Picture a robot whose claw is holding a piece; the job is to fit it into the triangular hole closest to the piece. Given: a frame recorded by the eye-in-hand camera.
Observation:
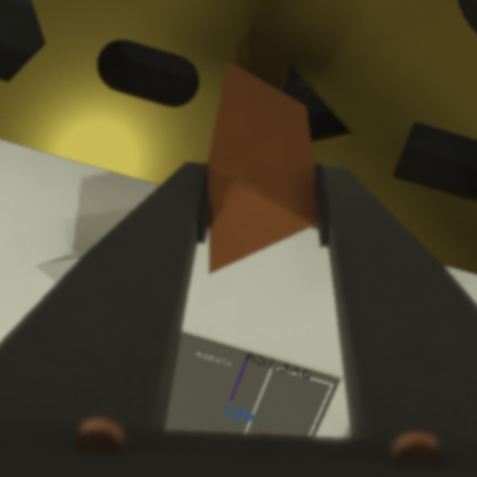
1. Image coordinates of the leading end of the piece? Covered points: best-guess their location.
(253, 104)
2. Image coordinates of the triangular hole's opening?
(301, 119)
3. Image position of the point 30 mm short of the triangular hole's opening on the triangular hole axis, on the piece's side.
(309, 149)
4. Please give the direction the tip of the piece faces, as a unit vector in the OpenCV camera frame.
[0.04, -0.42, 0.91]
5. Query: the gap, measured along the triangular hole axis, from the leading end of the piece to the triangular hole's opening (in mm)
7.1 mm
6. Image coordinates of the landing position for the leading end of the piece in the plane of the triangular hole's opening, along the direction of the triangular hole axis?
(253, 98)
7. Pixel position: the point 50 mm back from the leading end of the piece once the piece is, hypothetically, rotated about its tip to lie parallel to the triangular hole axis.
(254, 158)
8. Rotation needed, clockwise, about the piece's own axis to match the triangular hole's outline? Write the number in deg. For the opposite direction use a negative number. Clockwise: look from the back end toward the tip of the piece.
16
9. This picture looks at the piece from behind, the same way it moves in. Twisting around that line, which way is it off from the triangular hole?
Counterclockwise.
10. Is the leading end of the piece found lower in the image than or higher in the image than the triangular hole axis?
Higher
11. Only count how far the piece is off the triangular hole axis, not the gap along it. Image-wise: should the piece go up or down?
Down
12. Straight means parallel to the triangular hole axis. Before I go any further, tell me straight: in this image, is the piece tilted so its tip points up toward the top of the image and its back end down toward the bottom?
Yes
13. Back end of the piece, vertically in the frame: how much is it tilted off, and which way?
4°, down
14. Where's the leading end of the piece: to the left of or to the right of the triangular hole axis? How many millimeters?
Left, 14.7 mm
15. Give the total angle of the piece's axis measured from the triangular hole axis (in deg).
5 deg
